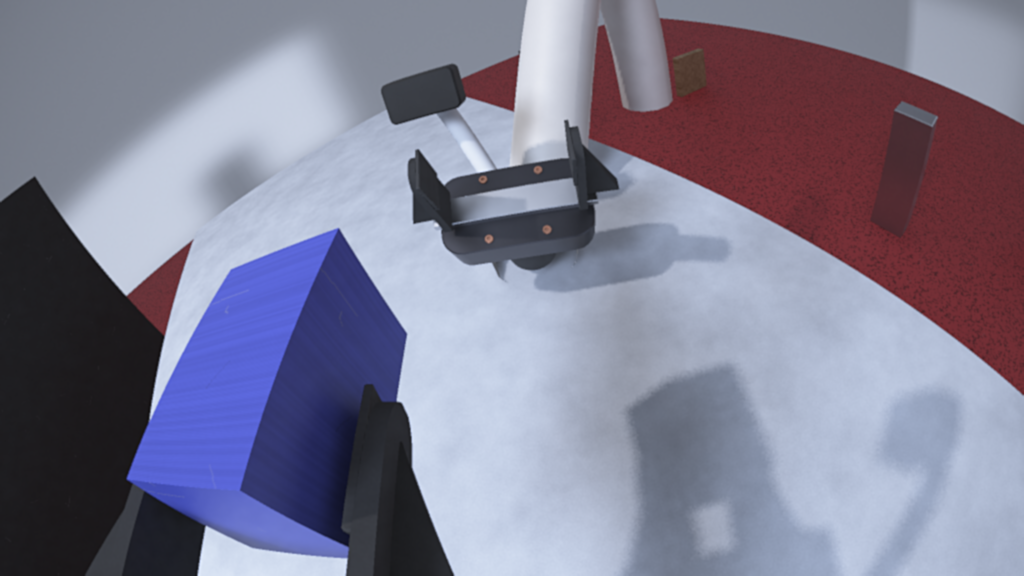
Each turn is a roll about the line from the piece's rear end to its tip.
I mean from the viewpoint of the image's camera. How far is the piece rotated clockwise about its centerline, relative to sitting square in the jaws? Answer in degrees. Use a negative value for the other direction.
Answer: -15
